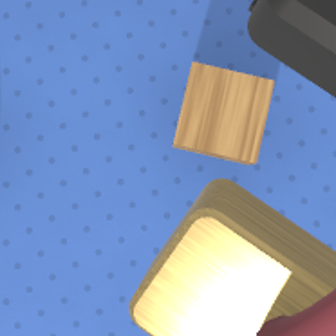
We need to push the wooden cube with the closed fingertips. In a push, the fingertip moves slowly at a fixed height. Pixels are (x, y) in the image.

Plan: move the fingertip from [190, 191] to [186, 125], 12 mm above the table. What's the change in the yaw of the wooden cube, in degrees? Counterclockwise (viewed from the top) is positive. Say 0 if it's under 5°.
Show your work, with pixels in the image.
In the image, it goes mostly up.
The center of mass is at [221, 115].
The push's line passes left of the center of mass.
Pushing up, left of the center of mass, turns it clockwise.
Answer: -30
